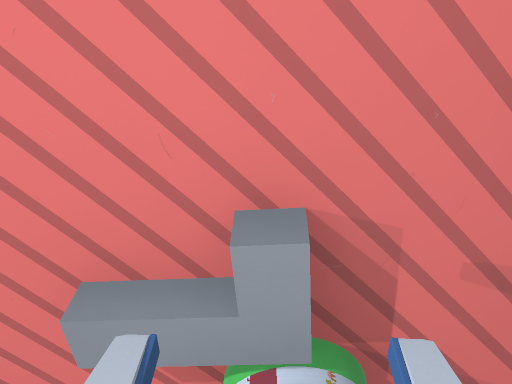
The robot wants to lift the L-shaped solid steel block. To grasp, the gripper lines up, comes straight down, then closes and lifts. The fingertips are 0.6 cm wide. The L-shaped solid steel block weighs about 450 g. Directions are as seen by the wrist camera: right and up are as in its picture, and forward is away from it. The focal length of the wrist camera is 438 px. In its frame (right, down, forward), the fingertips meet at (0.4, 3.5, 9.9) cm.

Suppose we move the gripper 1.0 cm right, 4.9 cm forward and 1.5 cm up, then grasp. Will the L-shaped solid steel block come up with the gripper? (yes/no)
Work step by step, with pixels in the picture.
Open fingertips: (221, 249) and (375, 251)
Their height above the table: 0.9 cm
Way in: clear.
The fingers overlap it by 1.2 cm from their tips.
Width at the pads: 2.4 cm
Once gripped, the pads press on it head-on.
Weight: about 450 g
Center of mass: (211, 307), 3.3 cm horizontally from the middle of where it's gripped
The pads can hold that.
Answer: yes
